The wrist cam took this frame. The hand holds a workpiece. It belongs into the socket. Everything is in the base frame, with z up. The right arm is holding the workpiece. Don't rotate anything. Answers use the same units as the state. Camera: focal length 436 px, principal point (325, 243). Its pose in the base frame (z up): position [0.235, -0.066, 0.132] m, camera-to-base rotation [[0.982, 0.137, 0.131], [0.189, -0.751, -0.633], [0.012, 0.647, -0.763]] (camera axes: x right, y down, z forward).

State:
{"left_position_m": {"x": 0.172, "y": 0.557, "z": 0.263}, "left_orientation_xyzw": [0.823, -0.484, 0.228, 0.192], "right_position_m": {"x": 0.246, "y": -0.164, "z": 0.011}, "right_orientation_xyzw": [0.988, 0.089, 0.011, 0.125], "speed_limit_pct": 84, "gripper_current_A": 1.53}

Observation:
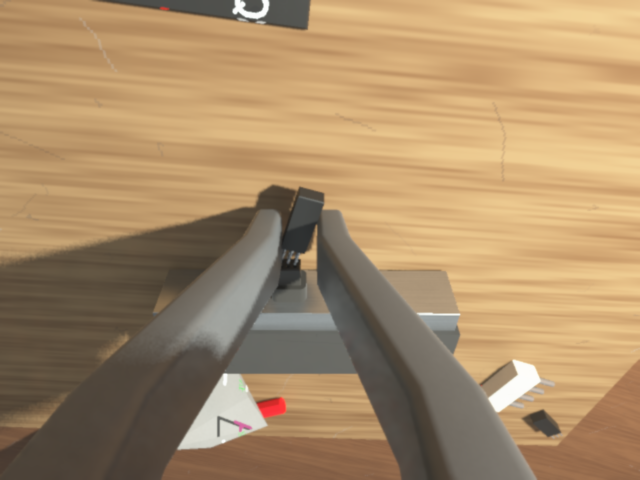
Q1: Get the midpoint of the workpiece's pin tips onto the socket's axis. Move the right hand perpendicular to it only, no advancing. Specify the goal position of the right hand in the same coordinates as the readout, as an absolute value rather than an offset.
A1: {"x": 0.246, "y": -0.164, "z": 0.011}
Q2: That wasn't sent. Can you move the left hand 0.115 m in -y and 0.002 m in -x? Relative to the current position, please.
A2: {"x": -0.002, "y": -0.115, "z": 0.000}
